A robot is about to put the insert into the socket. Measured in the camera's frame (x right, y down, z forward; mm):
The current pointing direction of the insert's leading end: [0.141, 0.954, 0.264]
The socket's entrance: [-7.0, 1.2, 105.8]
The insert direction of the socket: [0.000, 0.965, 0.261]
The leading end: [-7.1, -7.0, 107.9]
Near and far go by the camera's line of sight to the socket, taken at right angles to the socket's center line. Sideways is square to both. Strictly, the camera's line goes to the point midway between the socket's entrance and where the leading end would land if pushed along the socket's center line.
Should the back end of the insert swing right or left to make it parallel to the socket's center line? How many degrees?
Right, 8°
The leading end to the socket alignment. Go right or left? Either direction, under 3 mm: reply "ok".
ok
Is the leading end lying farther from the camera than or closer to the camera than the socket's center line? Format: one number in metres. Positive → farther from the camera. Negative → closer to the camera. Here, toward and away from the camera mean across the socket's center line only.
0.0042
